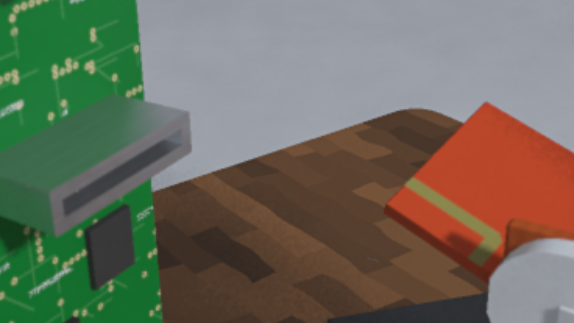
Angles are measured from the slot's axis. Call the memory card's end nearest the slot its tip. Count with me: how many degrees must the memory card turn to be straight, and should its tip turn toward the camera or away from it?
9.7 degrees, away from the camera.

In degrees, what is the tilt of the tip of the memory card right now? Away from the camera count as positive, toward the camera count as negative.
-9.7°

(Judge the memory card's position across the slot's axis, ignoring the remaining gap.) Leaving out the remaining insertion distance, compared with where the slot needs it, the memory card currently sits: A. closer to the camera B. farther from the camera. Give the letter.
B

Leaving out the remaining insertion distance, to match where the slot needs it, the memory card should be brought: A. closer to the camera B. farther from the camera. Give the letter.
A

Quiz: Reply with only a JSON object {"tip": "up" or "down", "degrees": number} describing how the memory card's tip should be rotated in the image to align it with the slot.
{"tip": "down", "degrees": 19.1}

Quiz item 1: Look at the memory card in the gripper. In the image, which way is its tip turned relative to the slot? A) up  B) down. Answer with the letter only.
A

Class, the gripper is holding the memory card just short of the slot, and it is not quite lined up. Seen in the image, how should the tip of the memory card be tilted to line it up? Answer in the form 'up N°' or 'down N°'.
down 19.1°

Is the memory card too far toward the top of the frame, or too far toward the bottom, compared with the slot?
Too far toward the top

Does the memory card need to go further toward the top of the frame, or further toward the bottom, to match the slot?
Further toward the bottom
